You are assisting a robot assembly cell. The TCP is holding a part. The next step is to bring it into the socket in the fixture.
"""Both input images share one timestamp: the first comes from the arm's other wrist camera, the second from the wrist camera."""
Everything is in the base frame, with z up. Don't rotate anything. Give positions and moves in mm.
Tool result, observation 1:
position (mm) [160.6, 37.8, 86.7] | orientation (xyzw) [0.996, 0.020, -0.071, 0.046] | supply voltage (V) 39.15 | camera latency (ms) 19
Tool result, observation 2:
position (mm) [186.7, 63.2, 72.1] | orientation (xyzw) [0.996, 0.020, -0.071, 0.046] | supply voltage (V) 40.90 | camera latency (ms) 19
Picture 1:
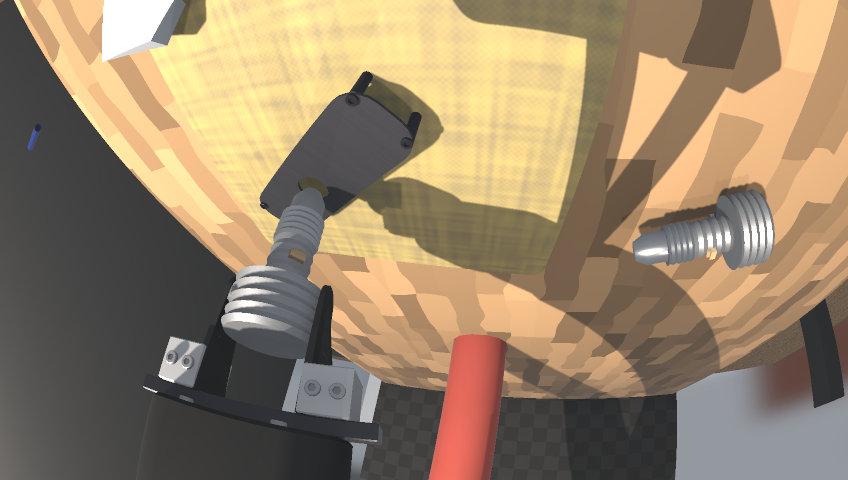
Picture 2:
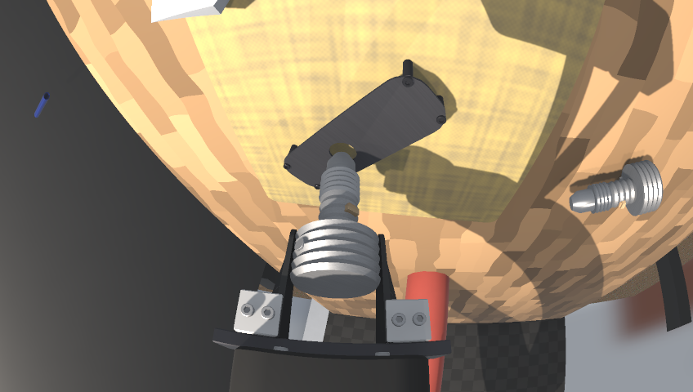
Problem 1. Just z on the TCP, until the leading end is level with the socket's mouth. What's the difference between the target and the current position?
[0.0, 0.0, -1.9]
